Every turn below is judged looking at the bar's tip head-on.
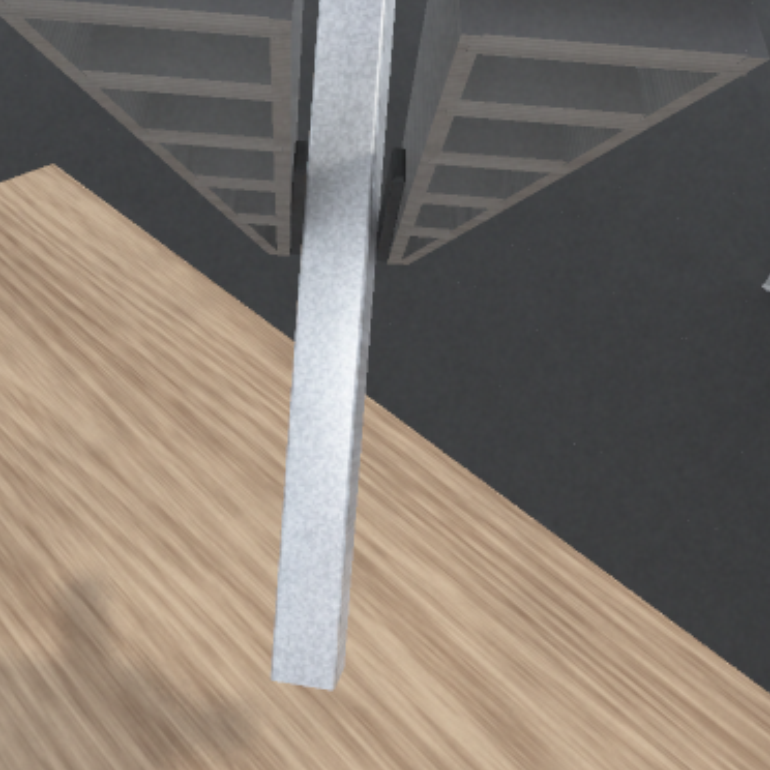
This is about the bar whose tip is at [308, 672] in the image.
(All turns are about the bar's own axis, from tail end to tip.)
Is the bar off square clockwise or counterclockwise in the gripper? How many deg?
12.7° counterclockwise
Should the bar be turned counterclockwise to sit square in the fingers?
No
